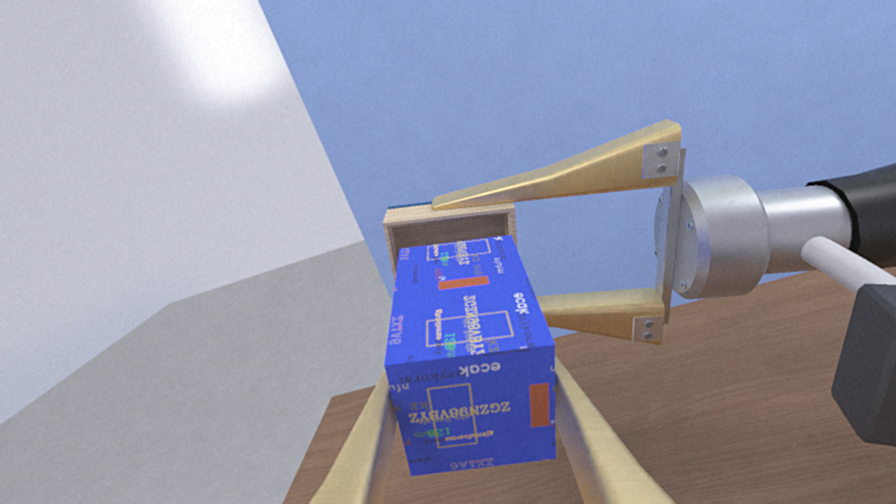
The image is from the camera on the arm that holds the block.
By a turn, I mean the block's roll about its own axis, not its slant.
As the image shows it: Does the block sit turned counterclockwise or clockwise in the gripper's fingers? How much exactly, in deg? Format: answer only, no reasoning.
4 degrees counterclockwise

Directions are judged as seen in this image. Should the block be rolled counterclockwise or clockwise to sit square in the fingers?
clockwise
